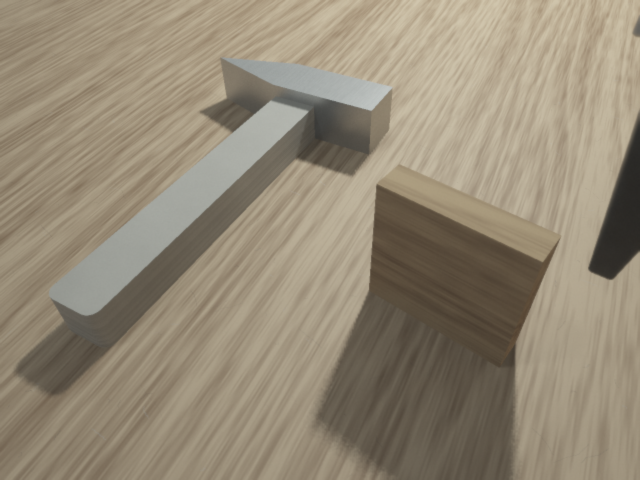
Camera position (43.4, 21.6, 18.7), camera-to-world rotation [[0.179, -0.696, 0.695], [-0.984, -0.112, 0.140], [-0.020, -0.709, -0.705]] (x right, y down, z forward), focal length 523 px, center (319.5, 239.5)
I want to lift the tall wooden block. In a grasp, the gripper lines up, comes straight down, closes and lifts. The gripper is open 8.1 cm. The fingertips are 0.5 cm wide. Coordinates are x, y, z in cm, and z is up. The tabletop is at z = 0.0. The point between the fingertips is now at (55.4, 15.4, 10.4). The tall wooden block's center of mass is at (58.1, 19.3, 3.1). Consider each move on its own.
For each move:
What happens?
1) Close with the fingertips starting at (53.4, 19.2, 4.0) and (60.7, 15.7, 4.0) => It's held firmly, and lifts cleanly.
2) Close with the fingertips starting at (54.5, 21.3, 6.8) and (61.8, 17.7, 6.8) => The fingers miss it, and close on air.
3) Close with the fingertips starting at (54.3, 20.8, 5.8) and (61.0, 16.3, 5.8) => It's held firmly, and lifts cleanly.
